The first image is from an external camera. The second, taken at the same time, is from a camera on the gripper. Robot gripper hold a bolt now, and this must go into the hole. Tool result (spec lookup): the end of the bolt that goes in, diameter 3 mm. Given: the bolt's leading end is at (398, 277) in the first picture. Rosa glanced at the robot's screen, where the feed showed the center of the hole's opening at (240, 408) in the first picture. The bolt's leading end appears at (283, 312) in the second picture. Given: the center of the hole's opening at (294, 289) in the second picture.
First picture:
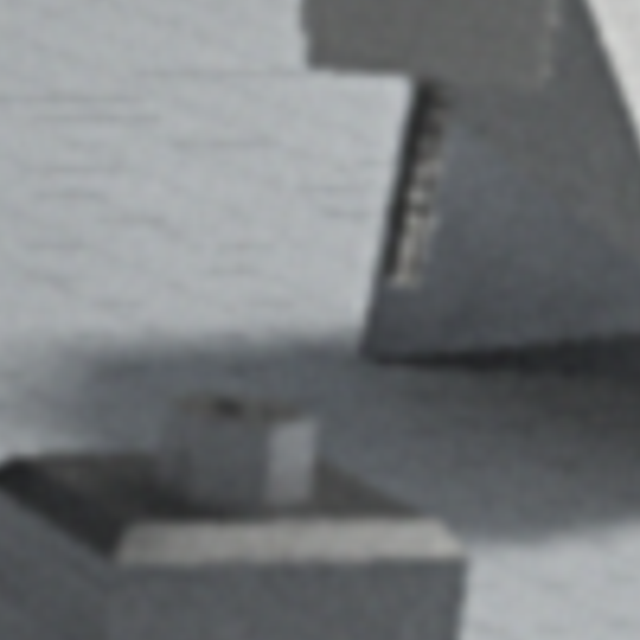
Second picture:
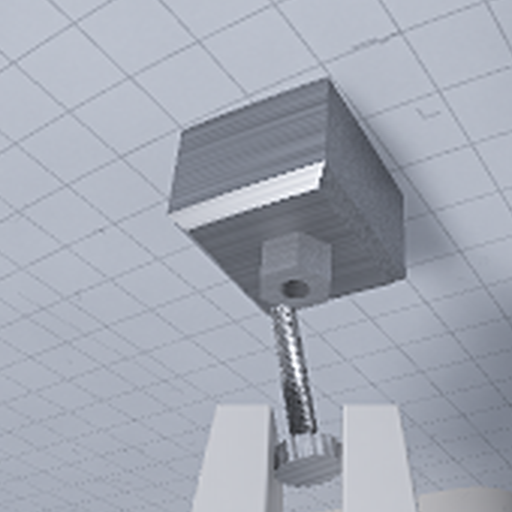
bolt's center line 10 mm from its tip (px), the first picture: (425, 136)
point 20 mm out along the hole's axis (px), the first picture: (271, 111)
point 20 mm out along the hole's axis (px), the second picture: (288, 430)
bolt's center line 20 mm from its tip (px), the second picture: (309, 468)
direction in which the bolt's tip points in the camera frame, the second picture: [-0.18, -0.87, 0.46]
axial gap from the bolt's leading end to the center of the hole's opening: 9.7 mm
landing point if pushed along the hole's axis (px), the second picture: (287, 244)
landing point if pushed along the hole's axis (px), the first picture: (382, 421)
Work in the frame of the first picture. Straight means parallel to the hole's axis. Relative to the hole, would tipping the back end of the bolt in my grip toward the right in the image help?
No
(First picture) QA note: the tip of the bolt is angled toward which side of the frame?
Left
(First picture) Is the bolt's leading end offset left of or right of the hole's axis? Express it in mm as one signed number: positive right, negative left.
9.4
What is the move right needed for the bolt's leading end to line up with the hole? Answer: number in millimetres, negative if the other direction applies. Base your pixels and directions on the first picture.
-9.4
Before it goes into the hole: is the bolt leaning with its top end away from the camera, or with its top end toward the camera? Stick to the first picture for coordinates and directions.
toward
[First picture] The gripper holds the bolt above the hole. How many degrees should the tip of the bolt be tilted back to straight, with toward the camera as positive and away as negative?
+10°
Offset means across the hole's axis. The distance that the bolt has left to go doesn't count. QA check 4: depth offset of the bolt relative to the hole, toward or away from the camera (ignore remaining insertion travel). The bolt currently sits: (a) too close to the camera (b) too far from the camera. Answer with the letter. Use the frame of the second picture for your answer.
a
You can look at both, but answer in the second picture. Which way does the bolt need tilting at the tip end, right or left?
Right
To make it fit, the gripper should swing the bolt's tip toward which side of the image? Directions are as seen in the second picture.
Right
